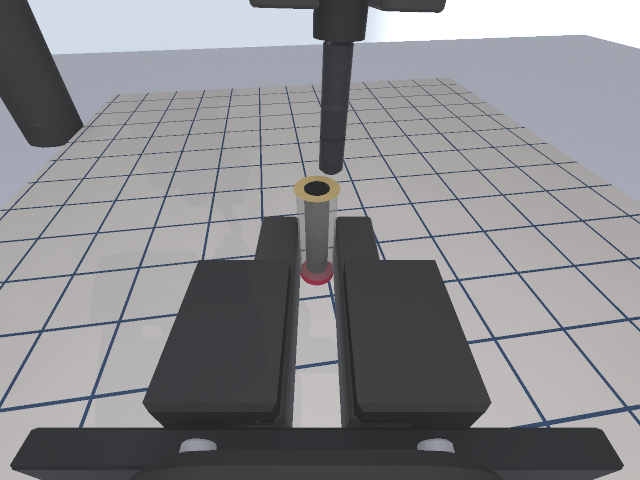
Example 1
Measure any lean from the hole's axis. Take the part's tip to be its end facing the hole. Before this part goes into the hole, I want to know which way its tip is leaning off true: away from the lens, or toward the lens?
Toward the lens
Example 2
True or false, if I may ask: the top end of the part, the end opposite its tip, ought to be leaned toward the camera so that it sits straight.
True
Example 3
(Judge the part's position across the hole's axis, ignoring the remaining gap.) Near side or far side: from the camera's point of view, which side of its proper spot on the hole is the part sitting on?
Far side
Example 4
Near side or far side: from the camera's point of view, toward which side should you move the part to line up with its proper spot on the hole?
Near side
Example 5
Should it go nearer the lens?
Yes
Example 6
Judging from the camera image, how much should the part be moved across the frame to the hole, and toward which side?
3 mm toward the left
